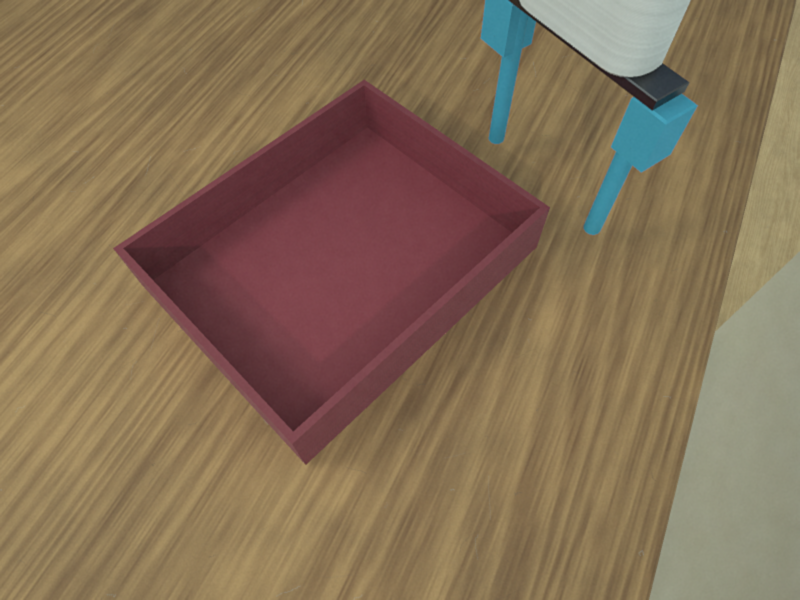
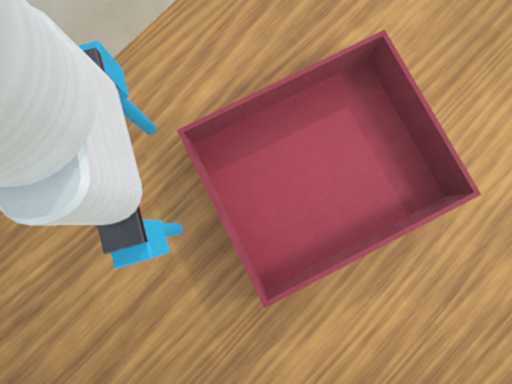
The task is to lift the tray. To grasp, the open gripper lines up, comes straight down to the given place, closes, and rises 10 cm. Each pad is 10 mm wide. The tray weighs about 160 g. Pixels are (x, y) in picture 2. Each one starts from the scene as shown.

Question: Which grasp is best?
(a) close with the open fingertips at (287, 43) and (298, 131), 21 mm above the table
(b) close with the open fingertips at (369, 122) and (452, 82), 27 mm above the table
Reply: (b)
